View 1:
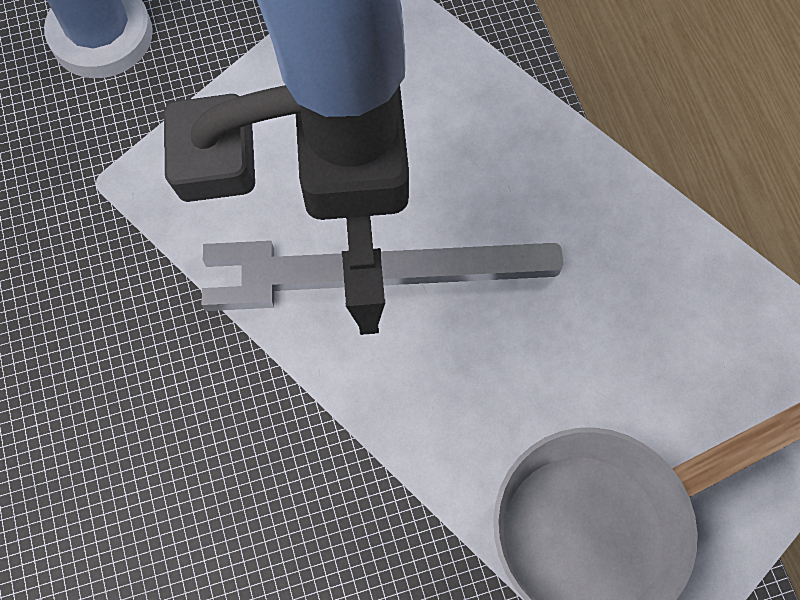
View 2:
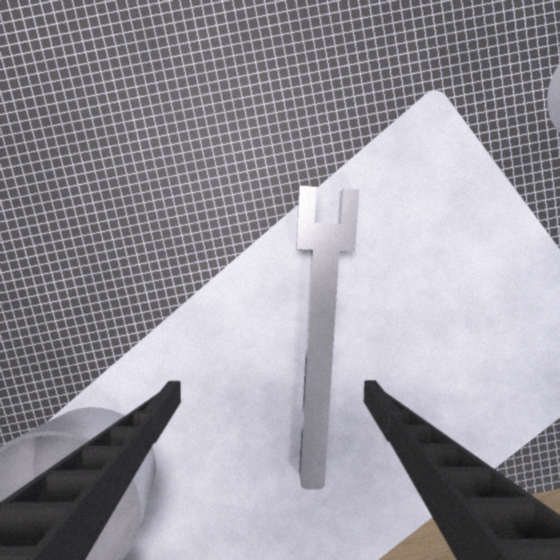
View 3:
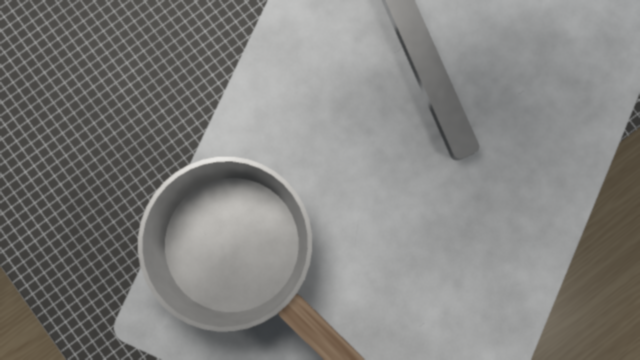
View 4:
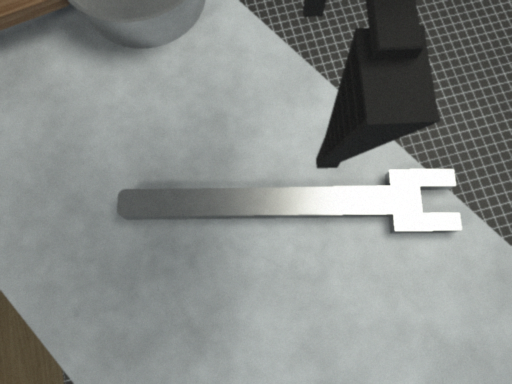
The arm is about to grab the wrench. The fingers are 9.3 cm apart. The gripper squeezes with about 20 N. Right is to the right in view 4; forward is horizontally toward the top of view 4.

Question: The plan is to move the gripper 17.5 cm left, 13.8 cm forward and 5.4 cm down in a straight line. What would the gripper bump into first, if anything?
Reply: Nothing
